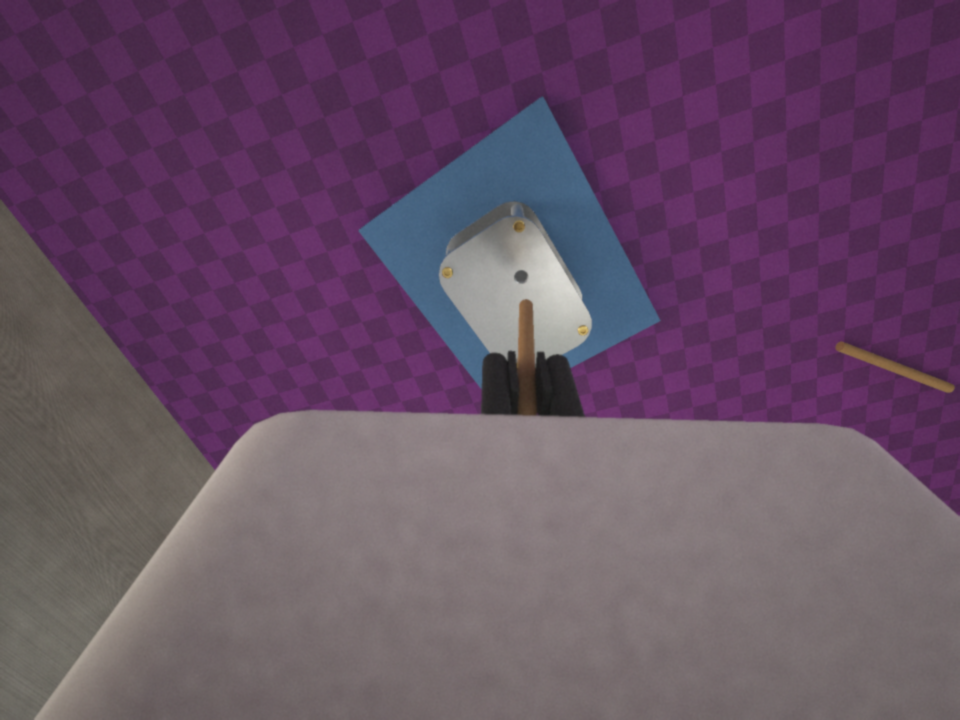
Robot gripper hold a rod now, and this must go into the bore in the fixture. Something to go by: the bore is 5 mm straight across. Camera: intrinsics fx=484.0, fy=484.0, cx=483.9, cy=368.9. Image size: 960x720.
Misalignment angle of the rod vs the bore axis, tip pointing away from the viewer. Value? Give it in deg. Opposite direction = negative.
-1
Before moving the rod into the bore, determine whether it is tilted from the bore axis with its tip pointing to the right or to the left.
Right
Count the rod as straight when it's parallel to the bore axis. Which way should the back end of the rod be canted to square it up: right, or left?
It should be canted right.
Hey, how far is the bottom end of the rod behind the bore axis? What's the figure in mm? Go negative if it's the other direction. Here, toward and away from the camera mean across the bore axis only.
1
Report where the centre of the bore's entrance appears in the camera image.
[521, 277]
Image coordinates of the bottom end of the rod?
[526, 305]
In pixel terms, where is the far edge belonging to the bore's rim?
[521, 283]
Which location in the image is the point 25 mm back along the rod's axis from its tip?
[526, 340]
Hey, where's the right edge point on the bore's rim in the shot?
[527, 276]
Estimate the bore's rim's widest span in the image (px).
13
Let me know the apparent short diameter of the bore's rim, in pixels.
12
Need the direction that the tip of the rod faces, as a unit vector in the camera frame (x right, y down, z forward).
[0.07, -0.52, 0.85]
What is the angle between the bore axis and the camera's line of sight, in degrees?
20
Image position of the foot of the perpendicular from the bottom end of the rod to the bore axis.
[523, 302]
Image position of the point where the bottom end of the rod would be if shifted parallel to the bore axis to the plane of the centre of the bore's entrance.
[523, 280]
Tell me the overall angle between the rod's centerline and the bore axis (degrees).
3
